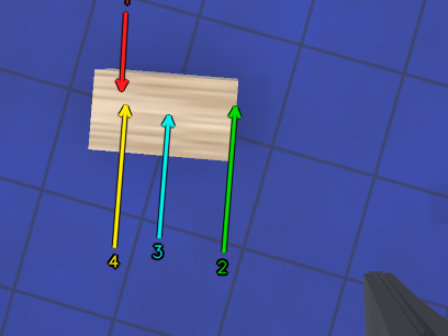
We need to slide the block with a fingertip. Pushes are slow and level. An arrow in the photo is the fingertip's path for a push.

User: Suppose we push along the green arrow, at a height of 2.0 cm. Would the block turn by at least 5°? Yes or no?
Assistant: Yes
